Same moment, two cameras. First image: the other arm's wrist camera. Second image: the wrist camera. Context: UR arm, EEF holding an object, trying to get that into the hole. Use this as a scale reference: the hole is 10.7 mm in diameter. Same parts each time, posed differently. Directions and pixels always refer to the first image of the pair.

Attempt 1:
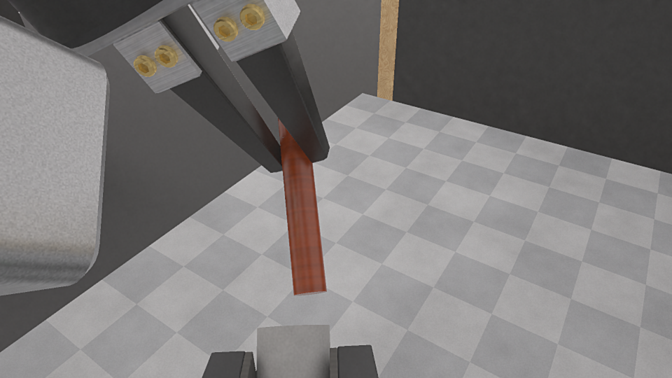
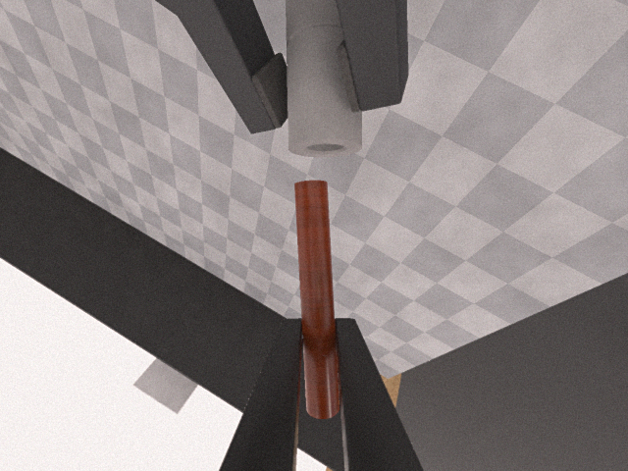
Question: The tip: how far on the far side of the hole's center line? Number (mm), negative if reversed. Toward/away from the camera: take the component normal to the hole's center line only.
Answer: 0.1
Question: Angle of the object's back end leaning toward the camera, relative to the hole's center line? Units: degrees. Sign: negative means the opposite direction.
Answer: 2
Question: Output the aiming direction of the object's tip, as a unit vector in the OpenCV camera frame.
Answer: [0.12, 0.95, -0.29]

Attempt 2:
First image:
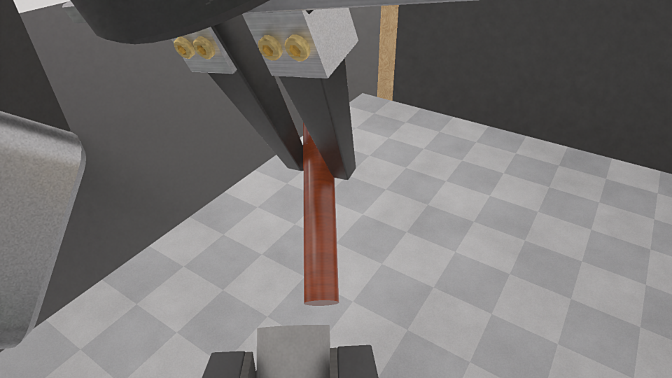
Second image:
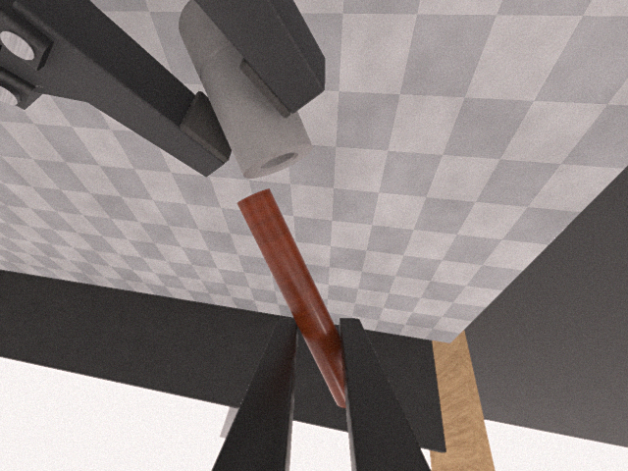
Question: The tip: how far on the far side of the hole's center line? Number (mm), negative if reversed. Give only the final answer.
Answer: -6.3
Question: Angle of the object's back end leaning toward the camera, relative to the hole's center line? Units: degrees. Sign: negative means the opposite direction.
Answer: -4
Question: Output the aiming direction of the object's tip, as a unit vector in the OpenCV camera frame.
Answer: [0.03, 0.92, -0.40]

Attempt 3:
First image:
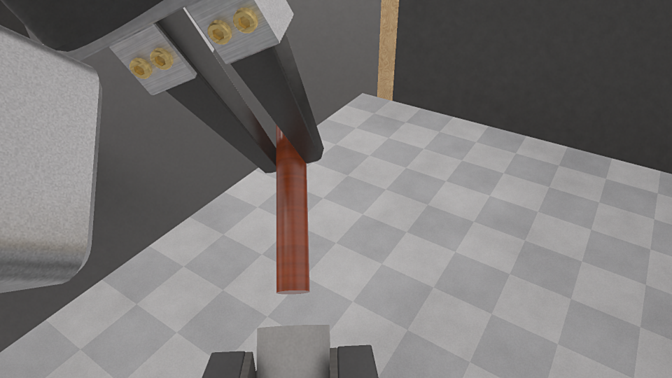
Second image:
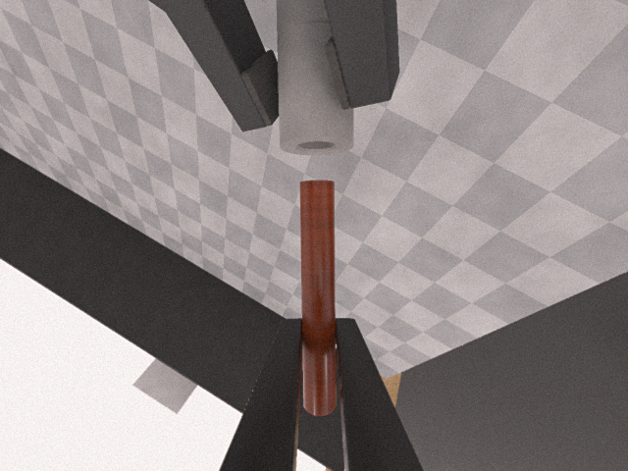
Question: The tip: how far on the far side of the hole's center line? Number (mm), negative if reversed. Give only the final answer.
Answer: 0.0
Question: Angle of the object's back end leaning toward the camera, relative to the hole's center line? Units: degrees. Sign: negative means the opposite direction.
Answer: 0
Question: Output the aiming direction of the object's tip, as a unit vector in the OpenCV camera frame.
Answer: [0.05, 0.94, -0.34]
